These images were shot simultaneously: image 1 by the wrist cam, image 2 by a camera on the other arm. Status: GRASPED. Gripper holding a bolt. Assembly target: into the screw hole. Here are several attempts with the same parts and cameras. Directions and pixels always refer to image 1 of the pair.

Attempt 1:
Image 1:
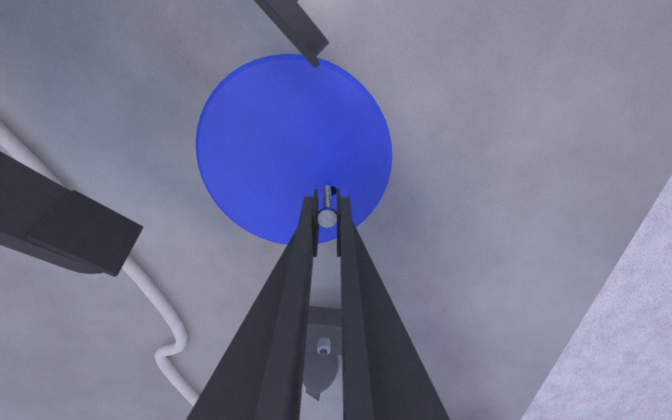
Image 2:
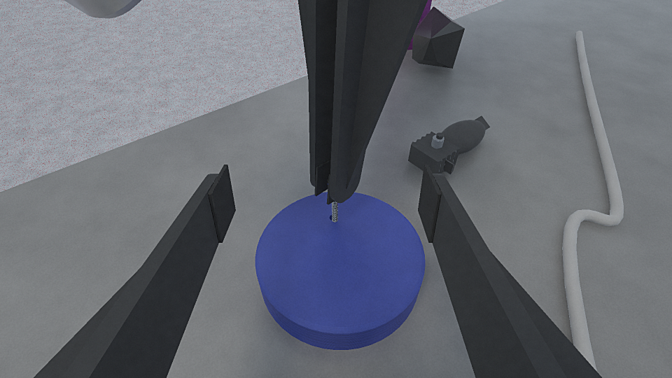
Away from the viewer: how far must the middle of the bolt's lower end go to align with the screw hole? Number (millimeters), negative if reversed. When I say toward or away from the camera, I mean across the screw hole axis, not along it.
1
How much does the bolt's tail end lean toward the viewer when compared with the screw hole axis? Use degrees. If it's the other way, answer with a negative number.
-1
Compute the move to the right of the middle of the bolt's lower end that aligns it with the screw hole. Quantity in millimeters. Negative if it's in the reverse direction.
2

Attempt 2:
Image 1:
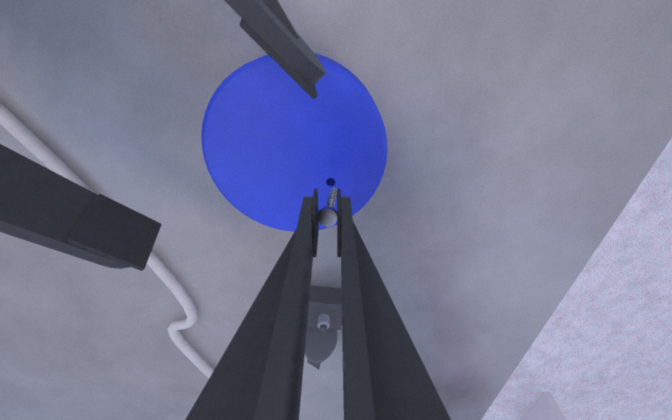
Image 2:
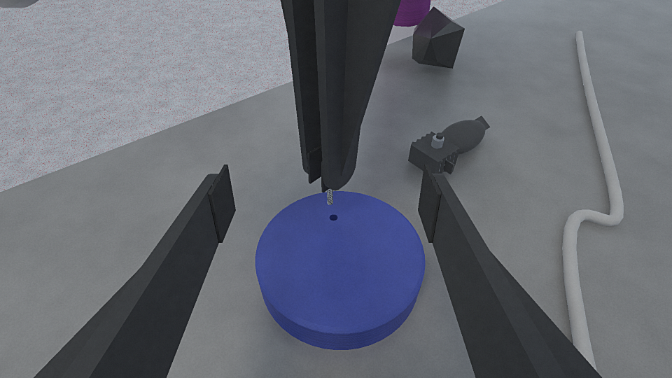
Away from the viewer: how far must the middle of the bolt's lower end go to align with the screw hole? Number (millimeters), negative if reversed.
1
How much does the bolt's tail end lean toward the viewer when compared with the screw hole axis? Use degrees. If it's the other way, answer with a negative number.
6
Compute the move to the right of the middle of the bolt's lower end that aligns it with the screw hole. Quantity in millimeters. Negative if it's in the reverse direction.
-2
